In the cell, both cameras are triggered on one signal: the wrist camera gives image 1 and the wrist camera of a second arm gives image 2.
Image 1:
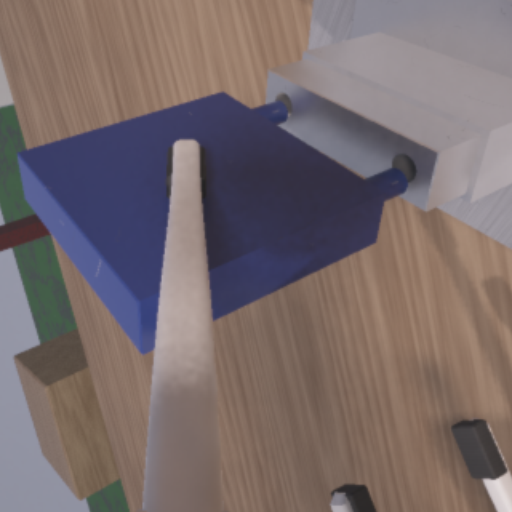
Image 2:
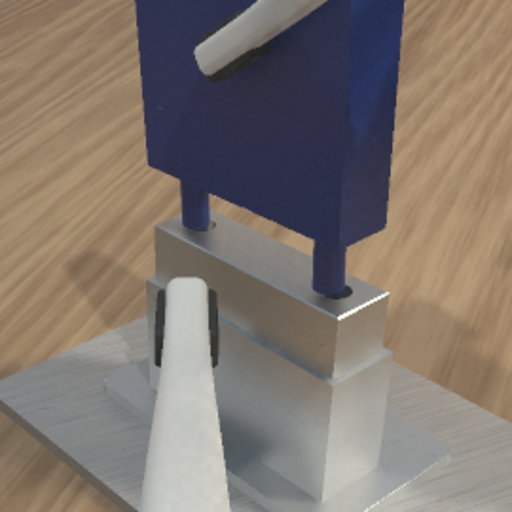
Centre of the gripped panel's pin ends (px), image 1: (334, 142)
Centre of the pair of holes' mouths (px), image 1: (338, 133)
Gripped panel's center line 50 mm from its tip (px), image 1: (190, 196)
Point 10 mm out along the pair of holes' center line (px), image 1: (312, 142)
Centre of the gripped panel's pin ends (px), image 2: (258, 254)
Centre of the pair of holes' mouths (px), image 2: (264, 255)
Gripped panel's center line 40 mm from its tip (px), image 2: (257, 96)
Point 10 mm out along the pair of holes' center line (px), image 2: (265, 219)
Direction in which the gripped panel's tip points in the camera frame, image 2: [0.06, 0.79, 0.60]
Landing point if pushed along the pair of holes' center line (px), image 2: (257, 259)
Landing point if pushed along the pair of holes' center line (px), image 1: (337, 141)
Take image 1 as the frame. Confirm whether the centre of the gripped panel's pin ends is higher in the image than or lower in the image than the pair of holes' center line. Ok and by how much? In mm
Lower, 2.2 mm
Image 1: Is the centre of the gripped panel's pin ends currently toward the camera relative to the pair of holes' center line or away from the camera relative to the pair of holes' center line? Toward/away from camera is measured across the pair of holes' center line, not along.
Away
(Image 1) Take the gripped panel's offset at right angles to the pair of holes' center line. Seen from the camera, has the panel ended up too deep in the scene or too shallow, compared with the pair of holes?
Too deep
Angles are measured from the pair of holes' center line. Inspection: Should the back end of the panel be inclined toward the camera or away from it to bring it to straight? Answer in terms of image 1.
The back end should be inclined 2.1° toward the camera.
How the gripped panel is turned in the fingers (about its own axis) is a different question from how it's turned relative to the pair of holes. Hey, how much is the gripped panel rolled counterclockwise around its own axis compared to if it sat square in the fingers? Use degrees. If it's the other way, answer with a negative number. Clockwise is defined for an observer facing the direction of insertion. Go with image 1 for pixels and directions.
-1.3
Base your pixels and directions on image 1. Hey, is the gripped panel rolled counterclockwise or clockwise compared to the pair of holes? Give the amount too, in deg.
Clockwise, 1.3°
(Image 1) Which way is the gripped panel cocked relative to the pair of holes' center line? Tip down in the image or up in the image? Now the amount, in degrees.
Up, 0.9°
